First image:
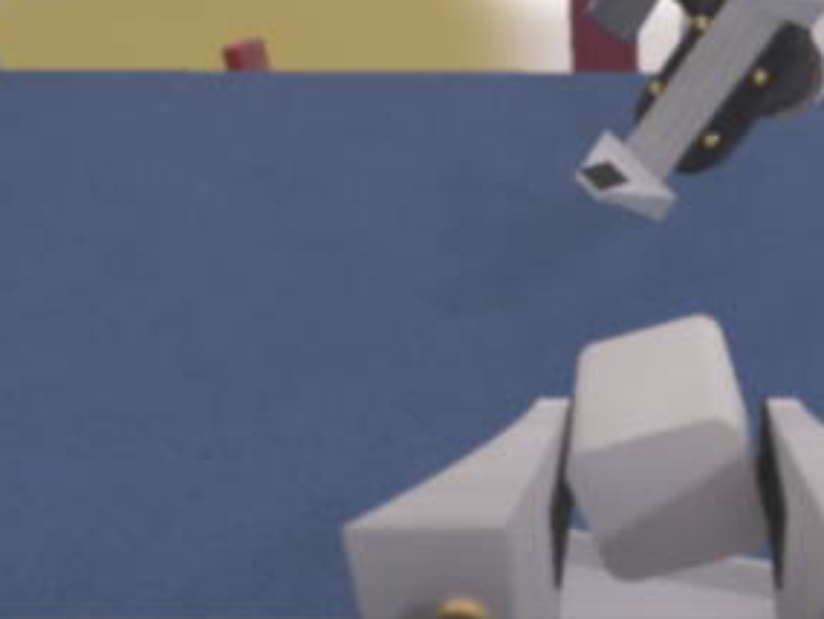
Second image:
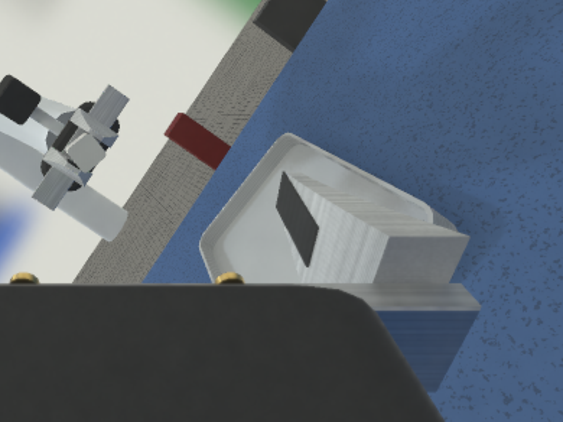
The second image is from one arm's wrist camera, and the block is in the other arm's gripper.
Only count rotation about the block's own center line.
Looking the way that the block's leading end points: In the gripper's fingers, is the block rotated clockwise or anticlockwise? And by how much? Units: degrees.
17° anticlockwise
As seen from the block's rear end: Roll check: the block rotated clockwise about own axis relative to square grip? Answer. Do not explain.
no
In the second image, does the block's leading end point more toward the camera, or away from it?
toward
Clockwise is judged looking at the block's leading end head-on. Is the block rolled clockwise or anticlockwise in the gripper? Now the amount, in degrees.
17° clockwise
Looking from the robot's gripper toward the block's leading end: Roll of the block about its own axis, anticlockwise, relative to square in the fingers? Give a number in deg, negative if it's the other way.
17
